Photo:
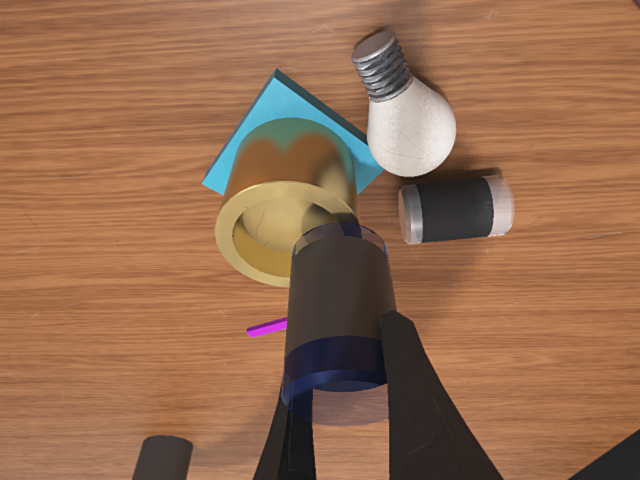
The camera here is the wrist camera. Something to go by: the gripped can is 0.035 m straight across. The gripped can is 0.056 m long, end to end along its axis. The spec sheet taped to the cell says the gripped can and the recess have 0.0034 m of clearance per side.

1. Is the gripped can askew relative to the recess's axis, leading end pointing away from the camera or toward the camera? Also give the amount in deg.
toward, 1°

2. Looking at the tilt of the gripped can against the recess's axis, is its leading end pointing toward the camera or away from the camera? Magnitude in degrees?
toward, 1°

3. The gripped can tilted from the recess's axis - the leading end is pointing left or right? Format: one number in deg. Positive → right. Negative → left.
0

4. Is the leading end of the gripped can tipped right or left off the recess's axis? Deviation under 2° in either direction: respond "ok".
ok

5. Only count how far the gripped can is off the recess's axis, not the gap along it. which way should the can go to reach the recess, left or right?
left

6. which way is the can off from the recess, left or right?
right

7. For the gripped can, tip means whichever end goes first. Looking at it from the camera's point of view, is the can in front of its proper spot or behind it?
behind

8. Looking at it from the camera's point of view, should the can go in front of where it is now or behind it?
front

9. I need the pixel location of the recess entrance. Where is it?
(288, 241)

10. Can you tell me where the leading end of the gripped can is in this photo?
(339, 253)

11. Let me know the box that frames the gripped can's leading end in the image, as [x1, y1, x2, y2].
[297, 222, 381, 279]

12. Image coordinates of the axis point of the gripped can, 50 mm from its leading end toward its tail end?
(344, 384)

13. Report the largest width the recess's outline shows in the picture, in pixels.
112 px

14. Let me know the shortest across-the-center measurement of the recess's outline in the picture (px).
80 px

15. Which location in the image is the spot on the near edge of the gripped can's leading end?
(342, 222)

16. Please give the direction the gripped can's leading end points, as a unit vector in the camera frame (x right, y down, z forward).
[0.00, -0.72, 0.70]

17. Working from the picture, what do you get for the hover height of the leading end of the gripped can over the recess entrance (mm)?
4.1 mm

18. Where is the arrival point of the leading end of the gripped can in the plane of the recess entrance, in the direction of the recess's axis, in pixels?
(338, 245)

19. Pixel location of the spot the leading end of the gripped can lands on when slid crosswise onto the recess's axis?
(288, 249)
